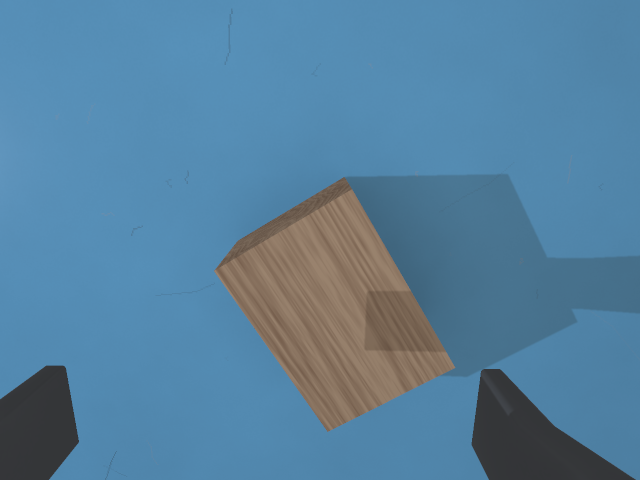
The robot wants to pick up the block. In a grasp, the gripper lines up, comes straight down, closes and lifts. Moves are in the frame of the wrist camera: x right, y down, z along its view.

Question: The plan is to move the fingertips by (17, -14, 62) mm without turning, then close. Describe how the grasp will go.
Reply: It's held firmly, and lifts cleanly.

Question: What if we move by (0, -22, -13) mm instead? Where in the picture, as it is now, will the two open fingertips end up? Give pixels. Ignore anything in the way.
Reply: (31, 322) and (501, 326)

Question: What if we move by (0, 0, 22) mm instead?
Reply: (120, 374) and (446, 376)
